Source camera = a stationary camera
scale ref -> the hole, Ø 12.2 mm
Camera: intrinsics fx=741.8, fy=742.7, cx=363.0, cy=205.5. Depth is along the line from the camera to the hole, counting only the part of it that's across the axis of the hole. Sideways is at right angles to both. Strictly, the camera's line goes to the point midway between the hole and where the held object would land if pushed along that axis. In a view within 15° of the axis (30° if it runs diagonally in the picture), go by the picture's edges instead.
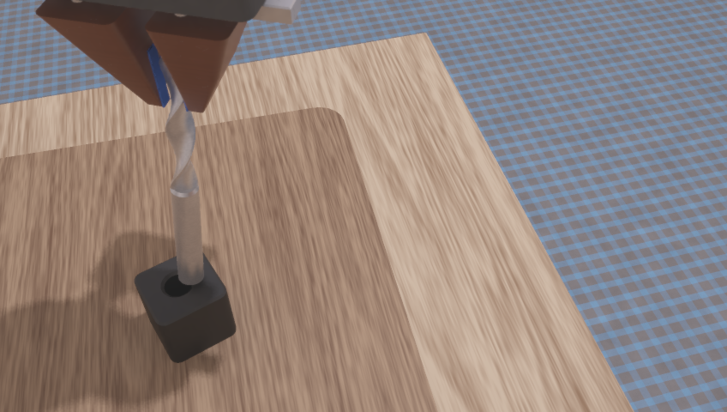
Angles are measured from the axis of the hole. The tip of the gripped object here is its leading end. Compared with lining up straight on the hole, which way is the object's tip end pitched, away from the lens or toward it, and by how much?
Toward the lens, 3°
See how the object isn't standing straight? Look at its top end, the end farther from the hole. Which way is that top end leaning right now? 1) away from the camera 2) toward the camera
1
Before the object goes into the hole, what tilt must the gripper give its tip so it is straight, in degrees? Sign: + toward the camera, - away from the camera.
-3°
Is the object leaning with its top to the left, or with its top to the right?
Top to the right
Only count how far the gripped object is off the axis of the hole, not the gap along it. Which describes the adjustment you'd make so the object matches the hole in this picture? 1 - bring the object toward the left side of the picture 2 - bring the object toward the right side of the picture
1
